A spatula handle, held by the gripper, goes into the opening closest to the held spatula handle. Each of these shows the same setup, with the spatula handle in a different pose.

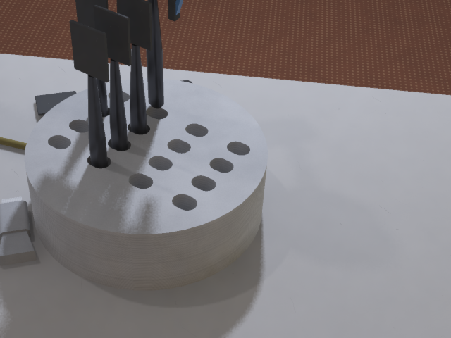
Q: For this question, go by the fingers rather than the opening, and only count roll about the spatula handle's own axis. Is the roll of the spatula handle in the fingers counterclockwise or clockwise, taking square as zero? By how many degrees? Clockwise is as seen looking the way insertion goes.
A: Counterclockwise, 1 degree
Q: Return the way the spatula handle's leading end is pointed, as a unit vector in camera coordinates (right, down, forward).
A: [-0.03, 0.72, 0.70]
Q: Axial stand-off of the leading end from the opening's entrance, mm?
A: 0.3 mm

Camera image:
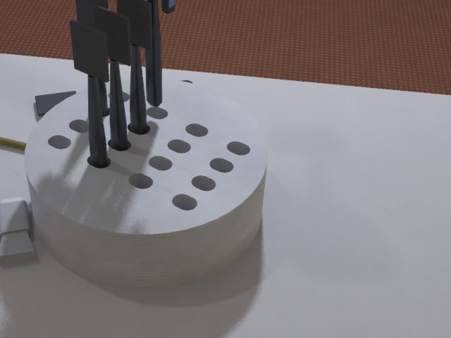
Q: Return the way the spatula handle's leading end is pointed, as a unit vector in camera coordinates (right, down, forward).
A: [-0.04, 0.75, 0.66]
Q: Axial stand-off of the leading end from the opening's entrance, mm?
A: 11.3 mm

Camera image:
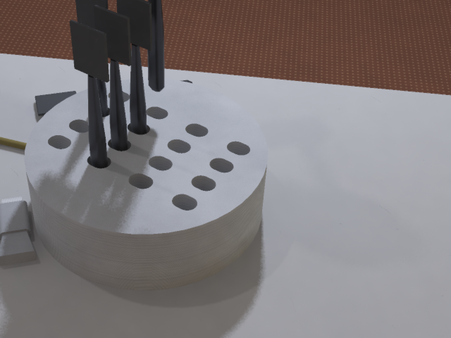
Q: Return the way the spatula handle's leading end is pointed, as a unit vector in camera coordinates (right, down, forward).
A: [-0.04, 0.75, 0.66]
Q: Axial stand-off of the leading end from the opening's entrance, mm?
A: 24.2 mm

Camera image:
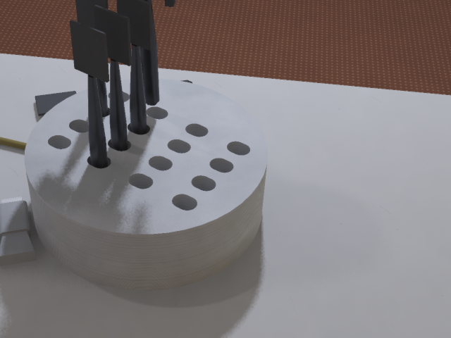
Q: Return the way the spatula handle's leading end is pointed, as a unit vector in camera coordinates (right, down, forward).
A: [-0.02, 0.75, 0.66]
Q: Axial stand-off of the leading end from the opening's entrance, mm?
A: 8.7 mm

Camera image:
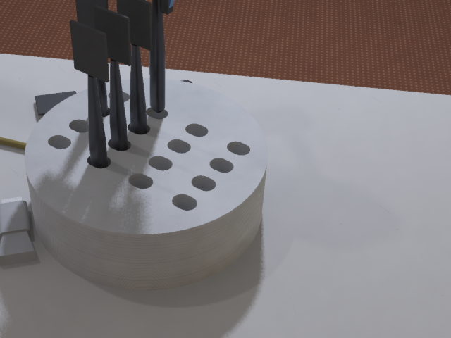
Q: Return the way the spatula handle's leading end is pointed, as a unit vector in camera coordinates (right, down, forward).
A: [-0.05, 0.77, 0.64]
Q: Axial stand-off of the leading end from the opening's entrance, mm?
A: 2.4 mm

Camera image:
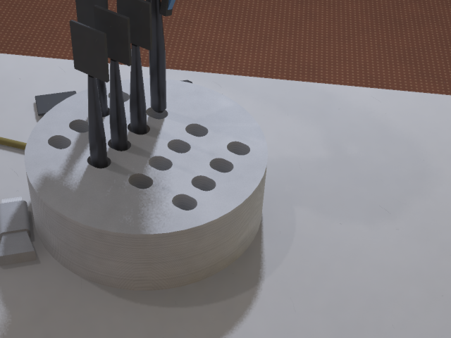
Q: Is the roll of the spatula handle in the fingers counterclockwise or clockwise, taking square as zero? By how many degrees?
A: Counterclockwise, 8 degrees
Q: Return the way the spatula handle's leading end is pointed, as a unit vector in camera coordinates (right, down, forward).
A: [-0.04, 0.75, 0.66]
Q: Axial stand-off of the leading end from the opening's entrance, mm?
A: 1.5 mm

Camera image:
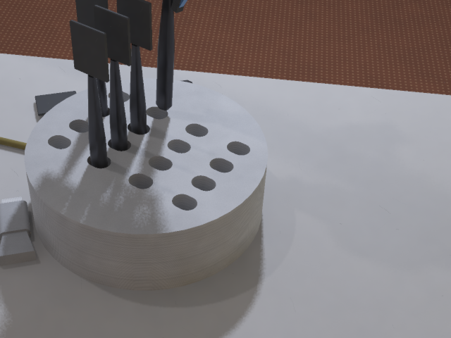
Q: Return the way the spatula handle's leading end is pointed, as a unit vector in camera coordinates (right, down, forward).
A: [-0.08, 0.81, 0.59]
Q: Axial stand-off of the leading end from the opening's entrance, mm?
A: 4.7 mm

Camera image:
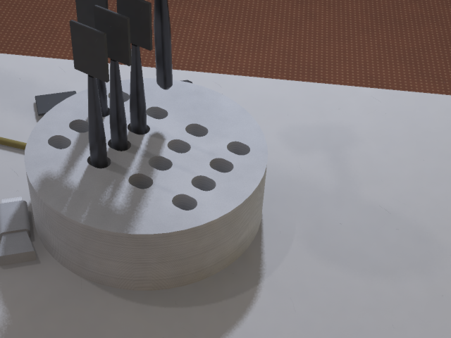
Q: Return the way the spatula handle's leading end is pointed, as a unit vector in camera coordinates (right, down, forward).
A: [-0.02, 0.72, 0.69]
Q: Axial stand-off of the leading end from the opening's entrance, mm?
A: 27.7 mm
